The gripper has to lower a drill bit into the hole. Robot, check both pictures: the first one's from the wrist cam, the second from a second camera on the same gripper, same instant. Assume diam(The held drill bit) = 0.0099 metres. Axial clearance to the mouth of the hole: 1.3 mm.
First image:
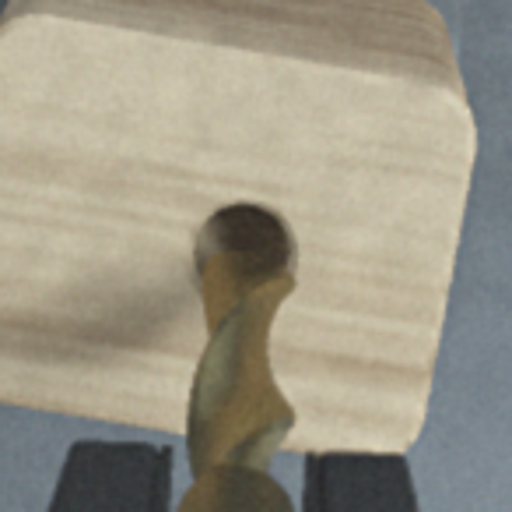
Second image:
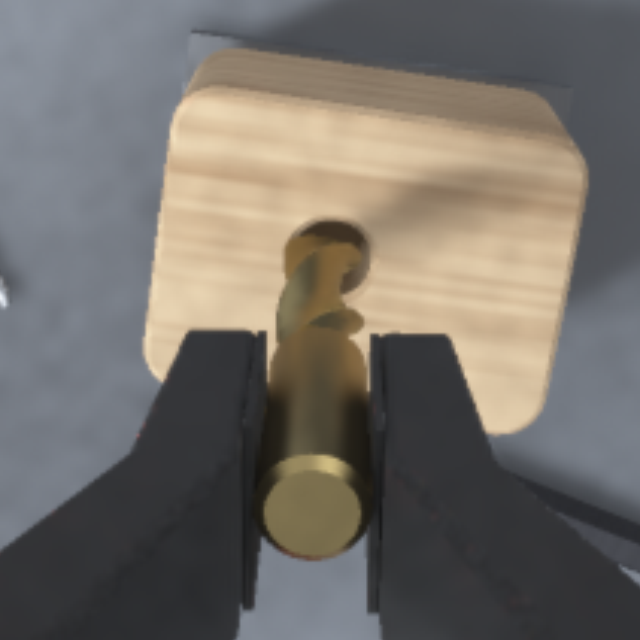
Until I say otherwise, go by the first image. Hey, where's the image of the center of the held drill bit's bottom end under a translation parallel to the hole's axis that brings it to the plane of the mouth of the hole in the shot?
(250, 268)

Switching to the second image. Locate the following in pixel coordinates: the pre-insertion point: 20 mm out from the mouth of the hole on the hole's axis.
(329, 311)

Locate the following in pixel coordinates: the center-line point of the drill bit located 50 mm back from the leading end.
(316, 402)

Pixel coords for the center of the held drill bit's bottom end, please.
(322, 253)

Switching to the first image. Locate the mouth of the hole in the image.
(241, 255)

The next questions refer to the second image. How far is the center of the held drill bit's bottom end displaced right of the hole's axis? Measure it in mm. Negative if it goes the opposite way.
-1.0

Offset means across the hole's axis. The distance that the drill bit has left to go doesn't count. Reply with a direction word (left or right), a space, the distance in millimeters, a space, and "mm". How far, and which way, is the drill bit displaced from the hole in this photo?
left 1.0 mm

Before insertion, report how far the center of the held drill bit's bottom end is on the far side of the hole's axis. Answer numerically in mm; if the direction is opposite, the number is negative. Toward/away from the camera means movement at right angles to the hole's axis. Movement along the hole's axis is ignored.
-1.3

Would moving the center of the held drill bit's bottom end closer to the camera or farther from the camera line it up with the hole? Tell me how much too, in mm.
farther, 1.3 mm

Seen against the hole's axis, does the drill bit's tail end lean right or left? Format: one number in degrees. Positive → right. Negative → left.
0

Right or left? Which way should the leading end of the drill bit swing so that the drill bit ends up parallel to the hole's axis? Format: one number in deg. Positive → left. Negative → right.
0

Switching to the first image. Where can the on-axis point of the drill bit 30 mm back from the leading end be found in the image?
(240, 439)

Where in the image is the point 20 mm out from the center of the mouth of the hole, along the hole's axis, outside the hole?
(234, 355)

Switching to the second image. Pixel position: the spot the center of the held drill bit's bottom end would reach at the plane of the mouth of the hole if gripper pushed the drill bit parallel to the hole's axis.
(322, 250)

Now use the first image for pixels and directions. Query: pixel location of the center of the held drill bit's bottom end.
(250, 274)

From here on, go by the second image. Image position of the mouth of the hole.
(330, 260)
